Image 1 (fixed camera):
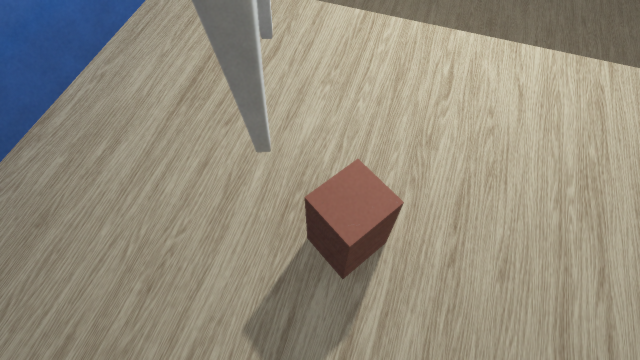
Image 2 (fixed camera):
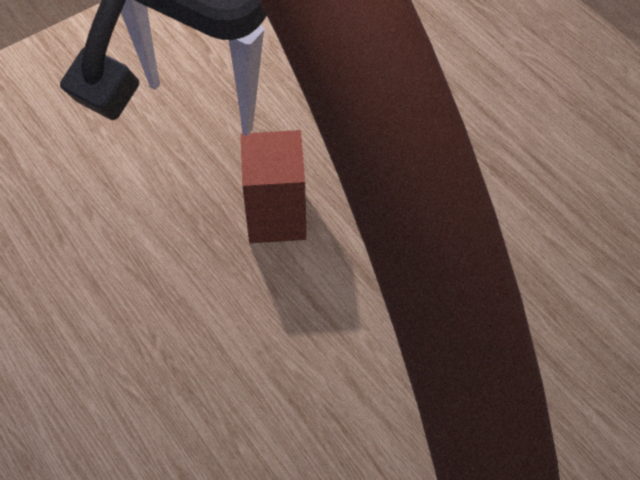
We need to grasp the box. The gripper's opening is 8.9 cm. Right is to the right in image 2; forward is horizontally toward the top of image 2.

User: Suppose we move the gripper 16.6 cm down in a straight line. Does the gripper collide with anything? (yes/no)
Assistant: no
